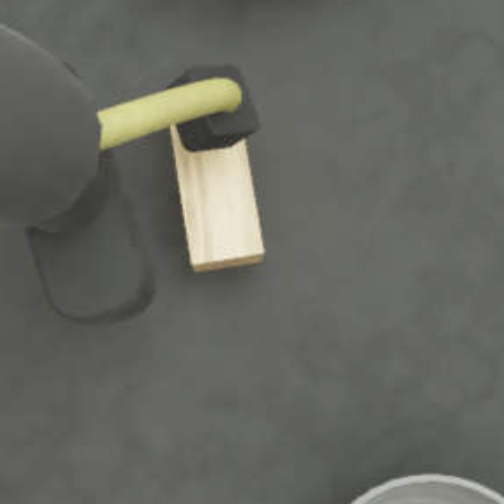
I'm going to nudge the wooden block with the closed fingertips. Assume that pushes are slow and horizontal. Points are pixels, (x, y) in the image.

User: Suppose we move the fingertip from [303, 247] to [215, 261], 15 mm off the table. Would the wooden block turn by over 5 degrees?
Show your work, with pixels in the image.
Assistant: In the image, it goes mostly left.
The center of mass is at [214, 178].
The push's line passes below the center of mass.
Pushing left, below the center of mass, turns it clockwise.
Answer: Yes
